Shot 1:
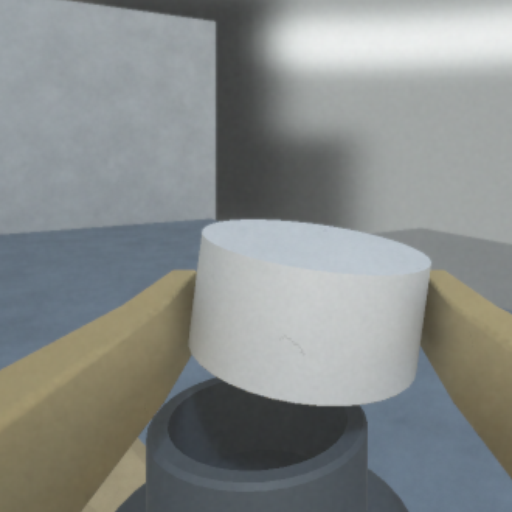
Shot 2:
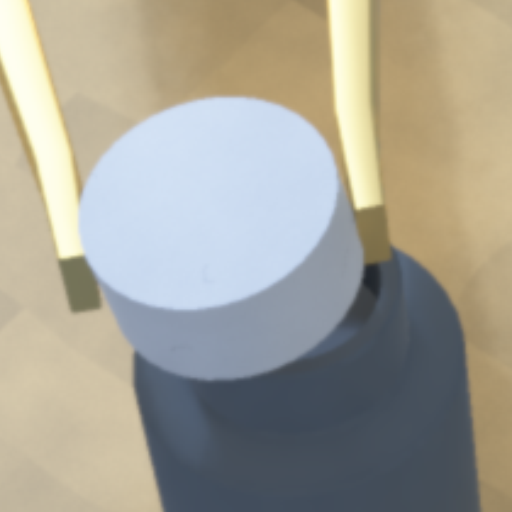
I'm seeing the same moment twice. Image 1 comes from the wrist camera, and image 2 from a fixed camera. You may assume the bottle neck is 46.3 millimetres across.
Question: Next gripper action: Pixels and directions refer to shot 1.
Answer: Swing the grasped lid's upper end 7° left, pivoting on its lower end. Shift the grasped lid 9.5 mm left and 4.7 mm closer to the camera. Then slide it straight on.
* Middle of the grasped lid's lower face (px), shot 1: (302, 347)
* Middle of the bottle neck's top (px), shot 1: (259, 415)
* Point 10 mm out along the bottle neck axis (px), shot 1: (259, 368)
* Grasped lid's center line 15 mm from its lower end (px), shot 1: (311, 281)
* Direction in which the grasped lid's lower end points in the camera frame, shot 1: [-0.13, 0.99, 0.02]
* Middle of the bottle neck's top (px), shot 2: (286, 284)
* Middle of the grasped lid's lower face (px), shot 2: (237, 274)
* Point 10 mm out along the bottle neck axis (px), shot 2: (281, 253)
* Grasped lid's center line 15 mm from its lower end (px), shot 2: (218, 228)
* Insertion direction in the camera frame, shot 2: [-0.01, 0.55, 0.84]
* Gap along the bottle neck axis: 12.7 mm
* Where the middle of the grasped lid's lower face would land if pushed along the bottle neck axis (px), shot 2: (244, 312)
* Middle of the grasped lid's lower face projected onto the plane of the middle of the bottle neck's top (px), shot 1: (302, 403)
